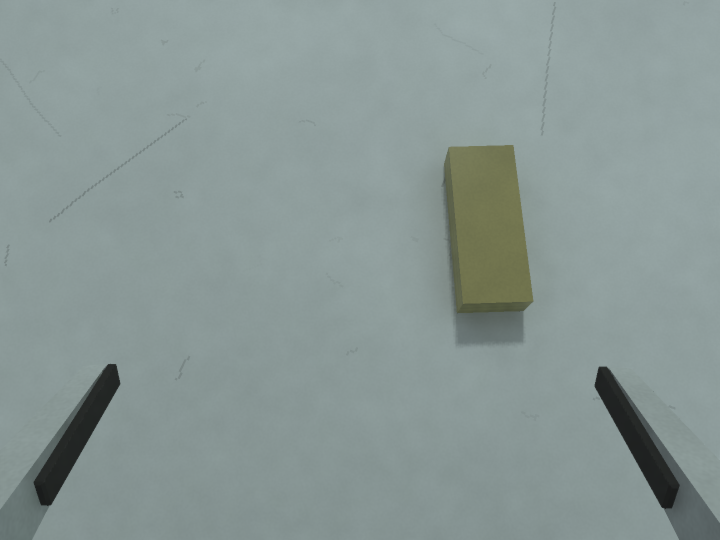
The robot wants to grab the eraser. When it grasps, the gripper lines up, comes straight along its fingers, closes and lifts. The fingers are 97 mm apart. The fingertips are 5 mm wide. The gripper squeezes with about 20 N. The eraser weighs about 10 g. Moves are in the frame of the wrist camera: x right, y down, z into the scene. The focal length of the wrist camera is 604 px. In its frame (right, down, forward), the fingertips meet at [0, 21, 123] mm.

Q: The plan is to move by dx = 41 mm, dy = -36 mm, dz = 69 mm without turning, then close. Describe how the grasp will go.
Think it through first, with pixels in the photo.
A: Open fingertips: [334, 222] and [640, 224]
Their height above the table: 8 mm
Way in: clear.
The fingers overlap it by 8 mm from their tips.
Width at the pads: 21 mm
Once gripped, the pads press on it head-on.
Weight: about 10 g
Center of mass: [485, 227]
The pads can hold that.
Answer: It's held firmly, and lifts cleanly.

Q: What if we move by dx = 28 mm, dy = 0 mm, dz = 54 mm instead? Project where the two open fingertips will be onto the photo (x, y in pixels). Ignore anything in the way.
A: [288, 341] and [619, 343]
